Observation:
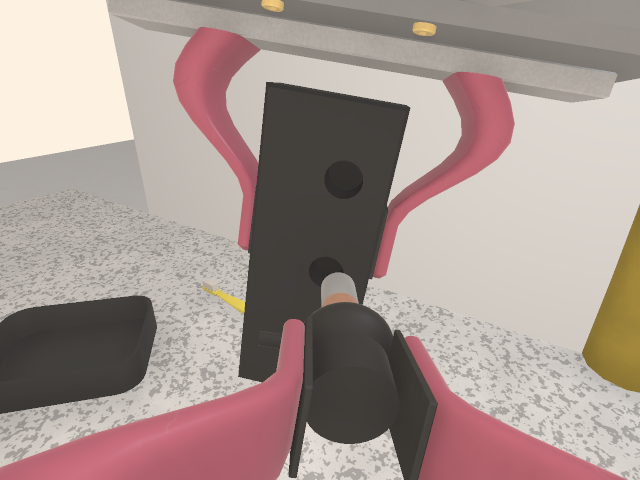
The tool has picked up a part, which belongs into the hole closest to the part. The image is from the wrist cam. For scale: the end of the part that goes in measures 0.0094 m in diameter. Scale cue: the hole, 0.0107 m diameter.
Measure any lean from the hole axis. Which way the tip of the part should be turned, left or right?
It should be turned to the right.
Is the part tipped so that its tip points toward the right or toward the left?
Its tip points toward the left.
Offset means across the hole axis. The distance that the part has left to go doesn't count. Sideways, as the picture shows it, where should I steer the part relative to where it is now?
Further left
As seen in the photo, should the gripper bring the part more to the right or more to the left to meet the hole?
It should bring it more to the left.
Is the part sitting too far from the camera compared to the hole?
No
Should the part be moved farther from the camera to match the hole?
Yes
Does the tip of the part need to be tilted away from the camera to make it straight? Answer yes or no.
no
